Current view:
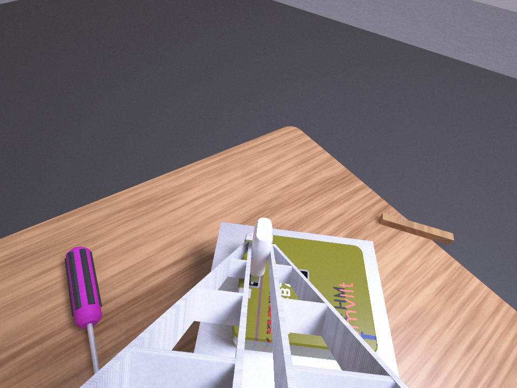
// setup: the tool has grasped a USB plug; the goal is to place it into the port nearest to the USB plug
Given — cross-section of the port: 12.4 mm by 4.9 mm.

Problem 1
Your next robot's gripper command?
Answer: It's lined up and straight, so guide it straight in.
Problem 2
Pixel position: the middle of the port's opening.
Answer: (254, 275)
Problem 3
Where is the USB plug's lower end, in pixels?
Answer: (255, 272)
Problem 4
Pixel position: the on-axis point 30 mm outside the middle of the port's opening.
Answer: (259, 248)
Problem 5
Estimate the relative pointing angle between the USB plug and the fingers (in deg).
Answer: 50
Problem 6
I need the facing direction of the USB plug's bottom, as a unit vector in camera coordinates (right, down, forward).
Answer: [-0.10, 0.64, 0.76]
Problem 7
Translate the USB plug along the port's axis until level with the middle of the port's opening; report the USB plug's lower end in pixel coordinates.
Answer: (254, 275)
